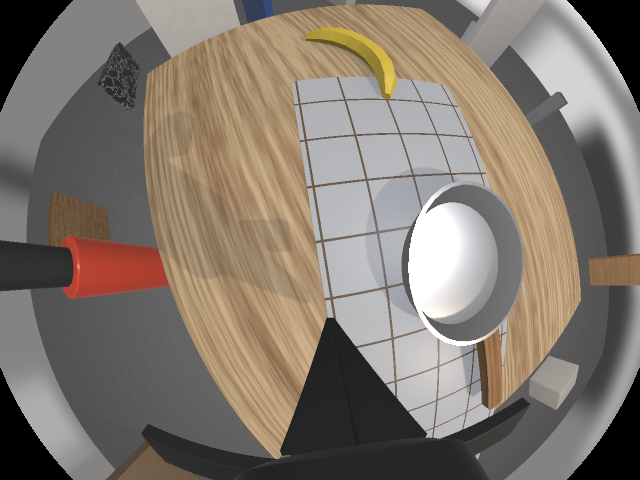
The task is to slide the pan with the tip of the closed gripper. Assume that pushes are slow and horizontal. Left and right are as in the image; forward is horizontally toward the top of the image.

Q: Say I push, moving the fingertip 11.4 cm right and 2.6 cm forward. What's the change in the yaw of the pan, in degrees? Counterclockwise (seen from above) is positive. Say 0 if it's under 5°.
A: 0

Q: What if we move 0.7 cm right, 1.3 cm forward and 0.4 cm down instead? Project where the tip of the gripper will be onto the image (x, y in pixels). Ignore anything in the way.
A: (339, 304)

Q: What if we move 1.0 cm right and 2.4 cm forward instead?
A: (343, 289)

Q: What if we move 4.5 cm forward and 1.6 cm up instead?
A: (332, 261)
